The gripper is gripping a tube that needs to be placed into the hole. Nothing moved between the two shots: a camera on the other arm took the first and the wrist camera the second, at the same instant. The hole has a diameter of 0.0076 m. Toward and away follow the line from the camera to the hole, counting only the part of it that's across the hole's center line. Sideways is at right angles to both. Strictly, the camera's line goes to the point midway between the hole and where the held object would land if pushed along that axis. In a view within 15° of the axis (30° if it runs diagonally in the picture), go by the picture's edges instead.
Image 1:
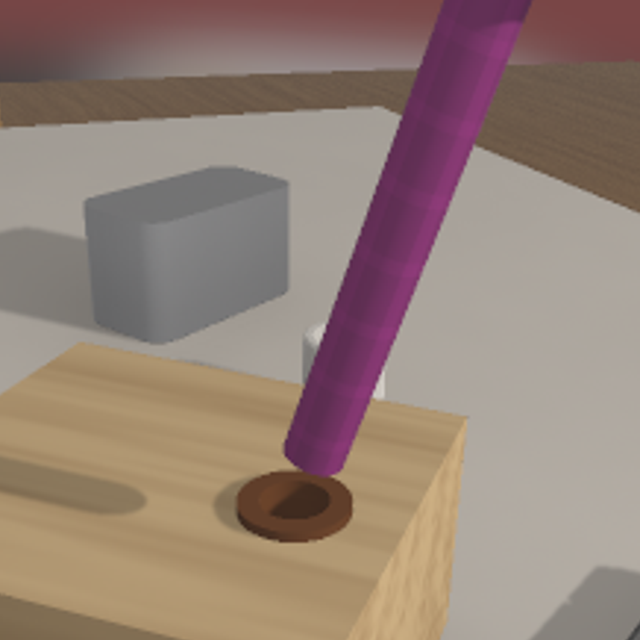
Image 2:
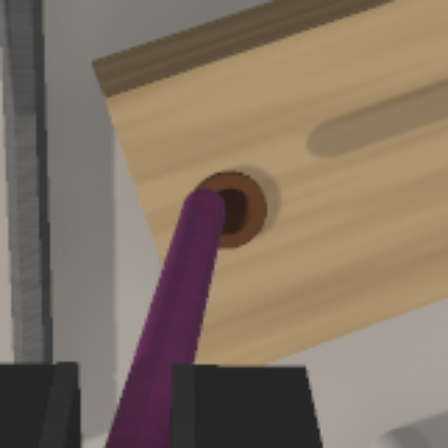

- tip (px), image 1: (313, 455)
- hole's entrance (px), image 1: (294, 499)
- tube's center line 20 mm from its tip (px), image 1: (381, 277)
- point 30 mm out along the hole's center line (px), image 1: (297, 225)
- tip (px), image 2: (204, 208)
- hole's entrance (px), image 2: (228, 211)
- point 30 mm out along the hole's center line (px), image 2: (278, 290)
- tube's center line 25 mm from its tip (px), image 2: (181, 294)
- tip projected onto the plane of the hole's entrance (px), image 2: (193, 188)
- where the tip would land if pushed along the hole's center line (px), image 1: (312, 535)
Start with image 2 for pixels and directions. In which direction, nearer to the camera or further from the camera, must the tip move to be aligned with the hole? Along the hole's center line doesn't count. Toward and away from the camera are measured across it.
further
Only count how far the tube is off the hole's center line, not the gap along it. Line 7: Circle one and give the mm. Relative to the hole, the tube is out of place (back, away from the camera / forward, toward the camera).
Forward, toward the camera, 6 mm
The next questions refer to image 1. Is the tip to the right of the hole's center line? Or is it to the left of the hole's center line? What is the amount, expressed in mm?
2 mm right
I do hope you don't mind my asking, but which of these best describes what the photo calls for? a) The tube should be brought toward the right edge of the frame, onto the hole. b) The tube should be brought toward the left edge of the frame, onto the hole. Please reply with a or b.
b
